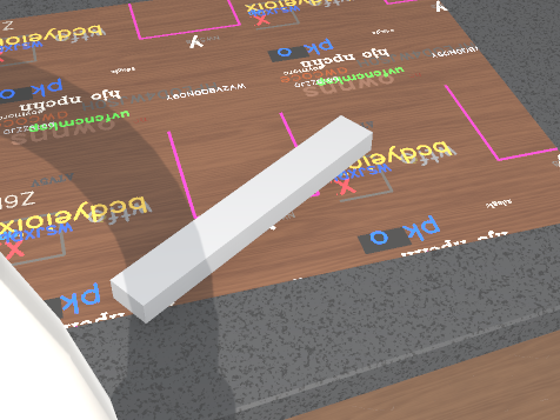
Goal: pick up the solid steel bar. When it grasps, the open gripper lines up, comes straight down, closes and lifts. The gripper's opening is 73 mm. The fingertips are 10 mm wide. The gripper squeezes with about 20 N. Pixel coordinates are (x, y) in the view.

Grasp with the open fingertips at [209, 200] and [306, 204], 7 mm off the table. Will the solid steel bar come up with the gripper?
No.
